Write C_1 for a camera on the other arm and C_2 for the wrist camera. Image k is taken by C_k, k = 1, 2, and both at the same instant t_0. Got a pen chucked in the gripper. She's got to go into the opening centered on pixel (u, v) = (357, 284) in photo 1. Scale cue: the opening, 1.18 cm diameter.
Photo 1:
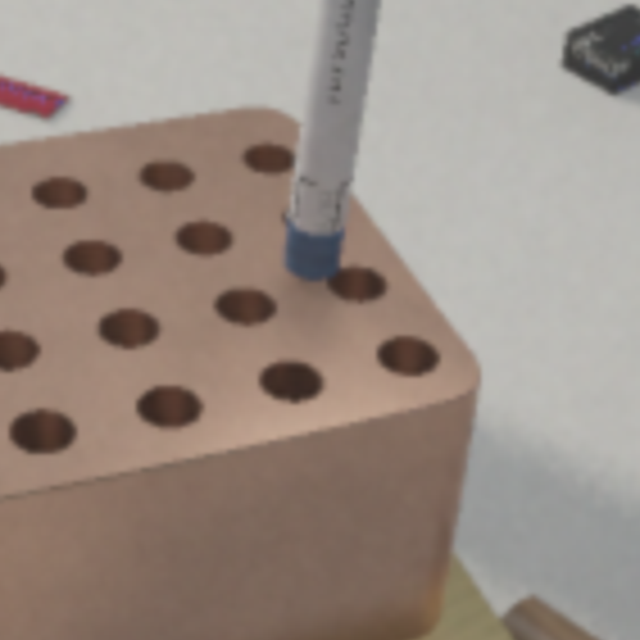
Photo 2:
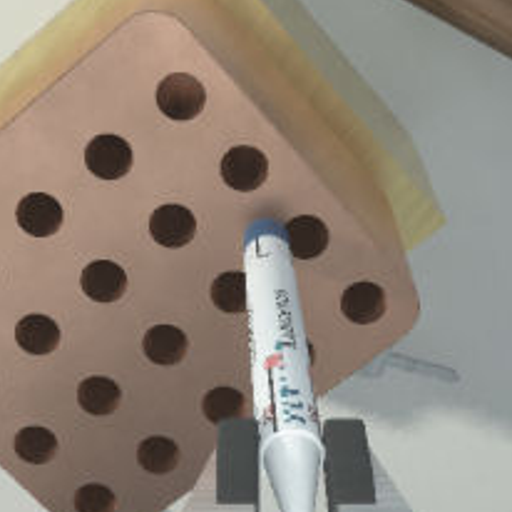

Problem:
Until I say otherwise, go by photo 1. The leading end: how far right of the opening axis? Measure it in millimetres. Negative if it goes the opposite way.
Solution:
-9.3
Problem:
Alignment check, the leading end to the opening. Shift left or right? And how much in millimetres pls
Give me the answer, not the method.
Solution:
right, 9.3 mm
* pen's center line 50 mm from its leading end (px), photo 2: [277, 334]
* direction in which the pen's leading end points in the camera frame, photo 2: [-0.03, -0.34, 0.94]
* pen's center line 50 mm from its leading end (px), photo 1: [343, 43]
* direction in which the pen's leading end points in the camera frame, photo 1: [-0.11, 0.88, 0.47]
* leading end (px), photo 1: [310, 266]
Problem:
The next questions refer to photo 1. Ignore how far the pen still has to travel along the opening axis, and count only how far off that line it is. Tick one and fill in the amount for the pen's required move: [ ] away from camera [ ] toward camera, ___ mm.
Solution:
Toward camera, 2.5 mm
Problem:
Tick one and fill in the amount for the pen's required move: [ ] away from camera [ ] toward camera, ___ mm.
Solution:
Toward camera, 2.5 mm
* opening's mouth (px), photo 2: [305, 237]
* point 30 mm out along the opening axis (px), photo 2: [309, 289]
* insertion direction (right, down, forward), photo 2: [0.02, -0.34, 0.94]
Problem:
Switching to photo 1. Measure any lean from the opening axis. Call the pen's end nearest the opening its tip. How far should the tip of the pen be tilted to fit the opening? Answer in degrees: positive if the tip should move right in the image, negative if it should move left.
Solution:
+3°
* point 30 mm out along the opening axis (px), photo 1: [370, 153]
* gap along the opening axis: 1.3 mm
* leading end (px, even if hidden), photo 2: [265, 238]
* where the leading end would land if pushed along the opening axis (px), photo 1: [310, 272]
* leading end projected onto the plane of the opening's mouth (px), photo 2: [265, 235]
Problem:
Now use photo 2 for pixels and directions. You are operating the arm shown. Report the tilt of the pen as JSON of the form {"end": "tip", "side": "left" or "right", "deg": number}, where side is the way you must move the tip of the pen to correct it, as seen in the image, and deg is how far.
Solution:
{"end": "tip", "side": "right", "deg": 3}
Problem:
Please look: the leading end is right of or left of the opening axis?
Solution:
left
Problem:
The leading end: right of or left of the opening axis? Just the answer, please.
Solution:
left
